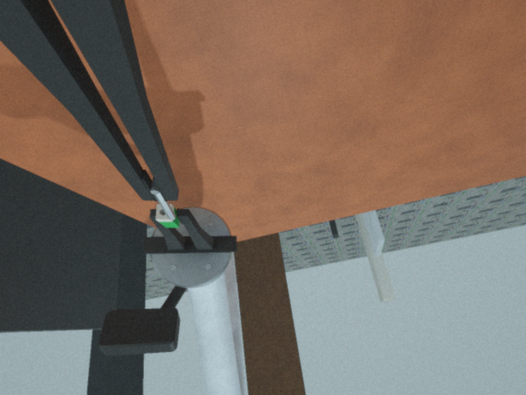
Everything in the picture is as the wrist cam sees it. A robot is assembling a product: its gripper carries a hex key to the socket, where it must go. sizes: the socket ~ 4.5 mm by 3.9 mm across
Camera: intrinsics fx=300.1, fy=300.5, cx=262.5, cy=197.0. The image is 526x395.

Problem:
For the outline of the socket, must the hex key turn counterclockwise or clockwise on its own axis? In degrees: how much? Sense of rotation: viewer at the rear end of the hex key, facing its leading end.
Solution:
Hard to tell from this view: somewhere between 10° clockwise and 23° counterclockwise. I'd look again from closer, or from another side.
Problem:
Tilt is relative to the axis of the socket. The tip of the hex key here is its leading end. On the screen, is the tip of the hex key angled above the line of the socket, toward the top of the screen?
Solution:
No
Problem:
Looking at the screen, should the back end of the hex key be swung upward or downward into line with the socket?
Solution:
downward
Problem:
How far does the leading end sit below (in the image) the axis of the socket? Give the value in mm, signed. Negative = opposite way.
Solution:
+4
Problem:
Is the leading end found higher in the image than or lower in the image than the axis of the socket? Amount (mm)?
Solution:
lower, 4 mm
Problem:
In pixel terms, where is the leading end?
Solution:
x=172, y=217
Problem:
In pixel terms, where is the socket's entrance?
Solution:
x=163, y=211
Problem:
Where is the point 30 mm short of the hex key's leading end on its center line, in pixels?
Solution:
x=157, y=191
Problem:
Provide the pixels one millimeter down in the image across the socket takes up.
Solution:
1.7
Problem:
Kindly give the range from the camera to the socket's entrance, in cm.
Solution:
18.3 cm
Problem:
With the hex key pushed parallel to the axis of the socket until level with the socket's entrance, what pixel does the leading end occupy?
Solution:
x=172, y=217
